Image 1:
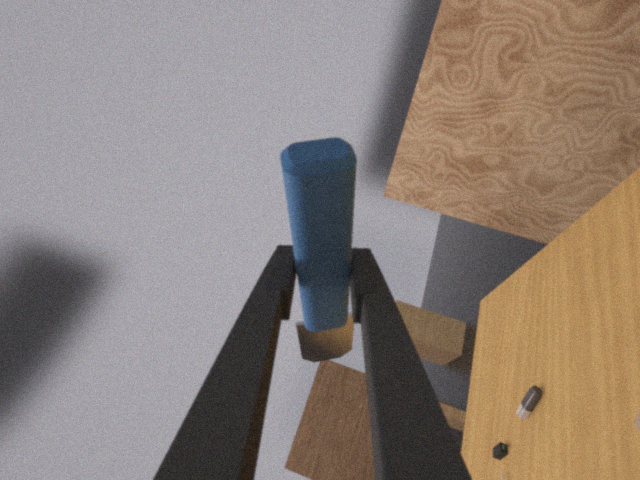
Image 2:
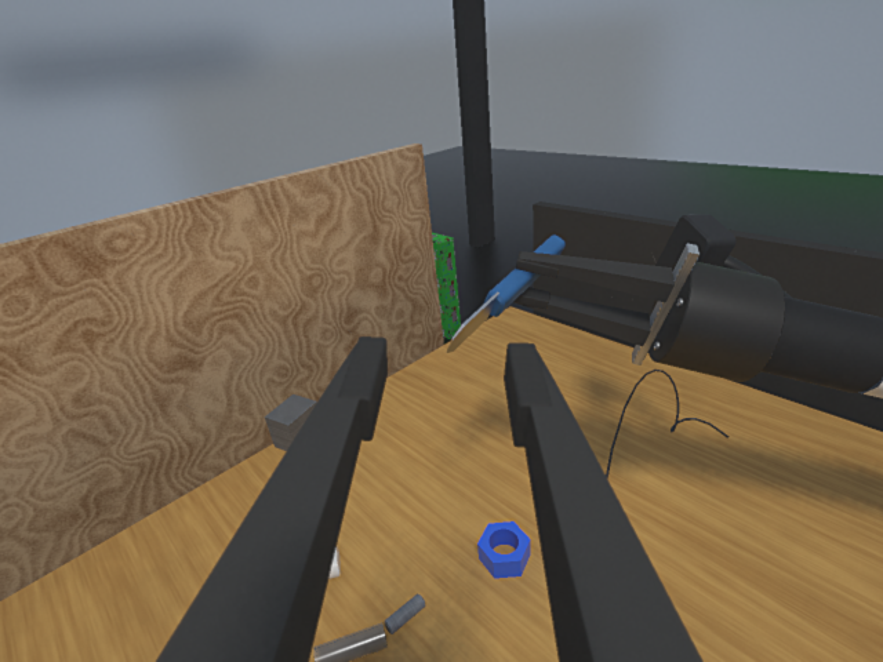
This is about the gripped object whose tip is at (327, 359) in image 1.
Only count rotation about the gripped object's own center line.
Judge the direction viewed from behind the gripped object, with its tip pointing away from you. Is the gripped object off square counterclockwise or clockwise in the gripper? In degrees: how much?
Counterclockwise, 12 degrees

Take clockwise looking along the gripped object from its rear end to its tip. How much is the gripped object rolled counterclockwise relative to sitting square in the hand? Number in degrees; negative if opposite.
12

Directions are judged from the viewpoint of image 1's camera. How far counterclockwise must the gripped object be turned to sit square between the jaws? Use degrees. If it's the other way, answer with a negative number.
-12
